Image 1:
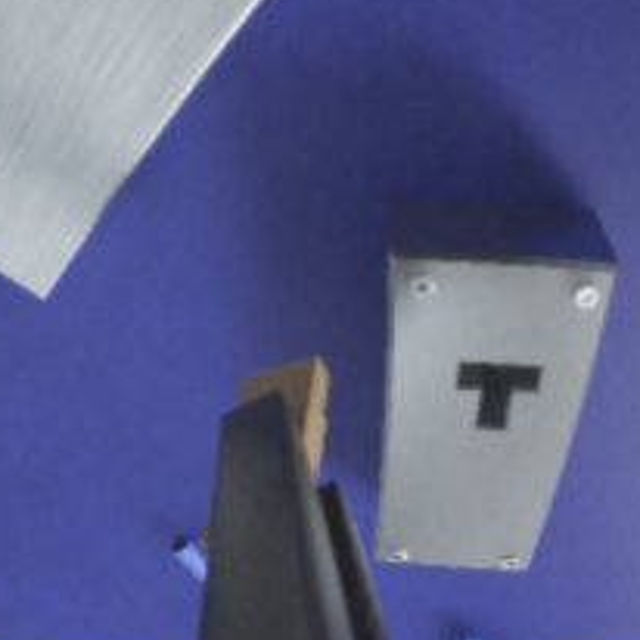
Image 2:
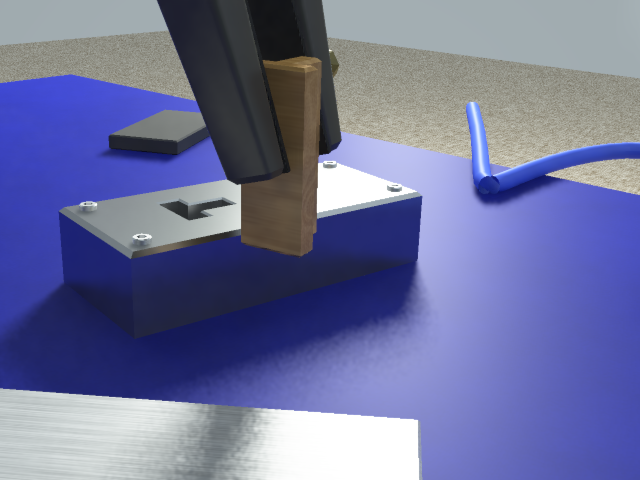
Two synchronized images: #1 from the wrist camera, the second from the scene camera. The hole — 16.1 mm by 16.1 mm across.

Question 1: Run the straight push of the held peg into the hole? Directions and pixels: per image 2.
No. Twist the held peg 22° clockwise, as seen from its back end. Move the held peg 20.6 mm left and 32.1 mm to the far side. Then slide it straight in.
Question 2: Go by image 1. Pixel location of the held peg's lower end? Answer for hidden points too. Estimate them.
[298, 393]
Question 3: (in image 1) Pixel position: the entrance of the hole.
[496, 398]
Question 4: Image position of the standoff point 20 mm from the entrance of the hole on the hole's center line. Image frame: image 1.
[504, 480]
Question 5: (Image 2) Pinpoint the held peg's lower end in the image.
[288, 242]
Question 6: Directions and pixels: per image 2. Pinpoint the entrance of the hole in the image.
[201, 205]
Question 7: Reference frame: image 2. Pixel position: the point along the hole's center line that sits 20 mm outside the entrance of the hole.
[200, 128]
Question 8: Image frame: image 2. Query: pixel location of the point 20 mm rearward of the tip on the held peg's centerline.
[290, 154]
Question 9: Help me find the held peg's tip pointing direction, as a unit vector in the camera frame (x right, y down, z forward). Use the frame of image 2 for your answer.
[-0.03, 0.94, 0.34]
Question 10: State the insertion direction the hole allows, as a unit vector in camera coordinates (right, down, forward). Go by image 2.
[-0.03, 0.94, 0.34]
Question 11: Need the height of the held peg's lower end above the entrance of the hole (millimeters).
1.9
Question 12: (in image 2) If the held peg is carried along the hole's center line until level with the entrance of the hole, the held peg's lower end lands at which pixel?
[288, 250]
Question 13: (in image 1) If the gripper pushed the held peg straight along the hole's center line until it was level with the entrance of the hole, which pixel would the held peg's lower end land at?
[299, 386]
